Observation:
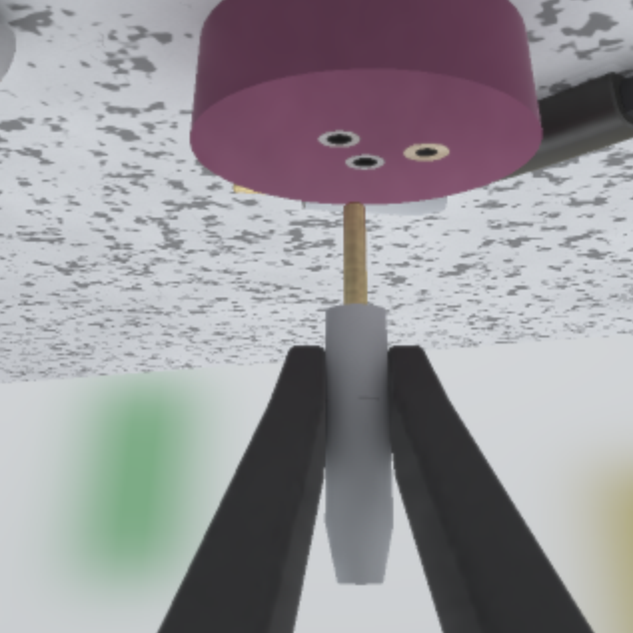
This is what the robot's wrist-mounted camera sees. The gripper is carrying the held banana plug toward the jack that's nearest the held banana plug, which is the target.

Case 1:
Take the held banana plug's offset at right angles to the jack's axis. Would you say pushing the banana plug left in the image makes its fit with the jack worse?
Yes
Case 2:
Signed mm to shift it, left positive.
-2.1 mm
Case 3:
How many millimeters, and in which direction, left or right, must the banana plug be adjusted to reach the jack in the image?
2.1 mm, right
